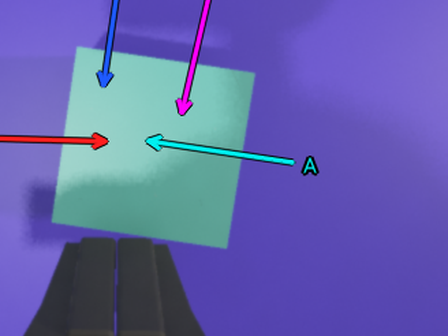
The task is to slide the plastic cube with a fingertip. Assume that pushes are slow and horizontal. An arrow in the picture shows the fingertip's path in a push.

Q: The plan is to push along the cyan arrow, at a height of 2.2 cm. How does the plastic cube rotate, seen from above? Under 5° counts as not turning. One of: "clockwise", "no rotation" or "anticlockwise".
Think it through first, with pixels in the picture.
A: The push goes from (292, 162) to (148, 140).
In the picture, it goes mostly left.
The center of mass is at (147, 138).
The push's line passes through the center of mass.
Pushing left, through the center of mass, slides it with almost no turn.
Answer: no rotation
